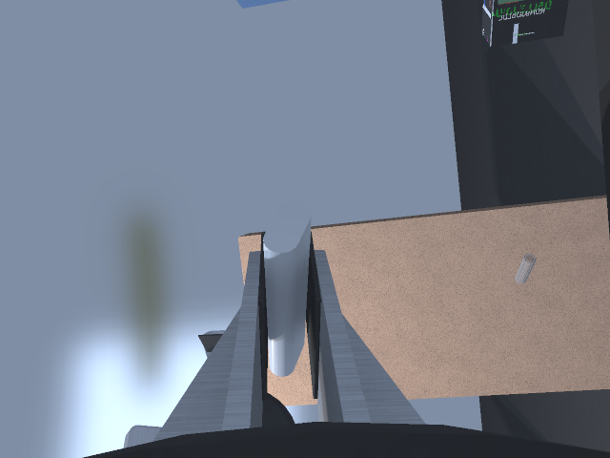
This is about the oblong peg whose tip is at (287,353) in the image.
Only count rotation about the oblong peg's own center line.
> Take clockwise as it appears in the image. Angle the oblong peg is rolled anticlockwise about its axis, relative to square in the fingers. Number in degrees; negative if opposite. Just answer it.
-22

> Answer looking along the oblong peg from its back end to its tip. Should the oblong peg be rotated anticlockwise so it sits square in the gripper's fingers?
yes

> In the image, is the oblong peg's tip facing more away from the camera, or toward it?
away
